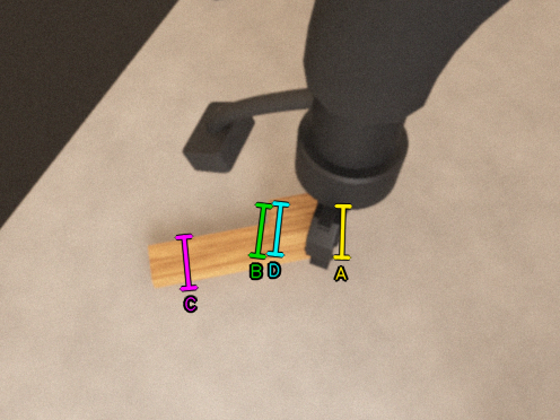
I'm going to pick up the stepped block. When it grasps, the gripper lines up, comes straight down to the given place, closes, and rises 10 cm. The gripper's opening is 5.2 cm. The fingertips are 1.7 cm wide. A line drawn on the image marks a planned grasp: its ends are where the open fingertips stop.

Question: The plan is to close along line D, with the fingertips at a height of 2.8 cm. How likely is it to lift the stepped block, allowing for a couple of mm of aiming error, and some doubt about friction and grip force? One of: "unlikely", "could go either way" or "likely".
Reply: likely
